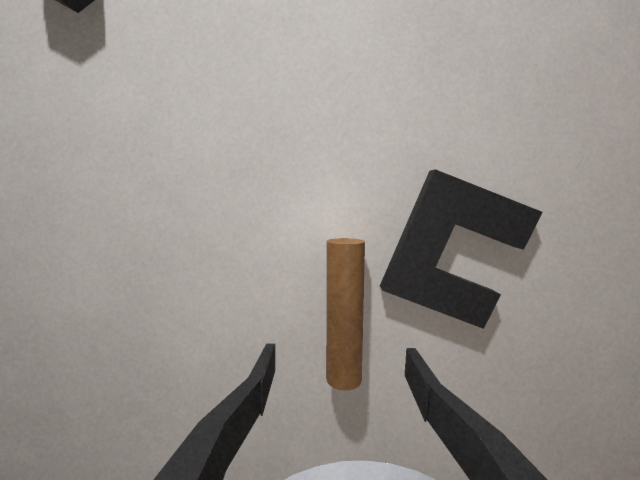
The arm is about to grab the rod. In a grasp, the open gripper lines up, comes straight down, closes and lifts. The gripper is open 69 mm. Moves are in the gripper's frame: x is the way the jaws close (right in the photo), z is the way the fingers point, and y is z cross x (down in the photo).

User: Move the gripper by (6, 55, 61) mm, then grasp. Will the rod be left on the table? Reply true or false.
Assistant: false

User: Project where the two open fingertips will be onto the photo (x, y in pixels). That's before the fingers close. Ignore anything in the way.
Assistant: (296, 379) and (386, 382)
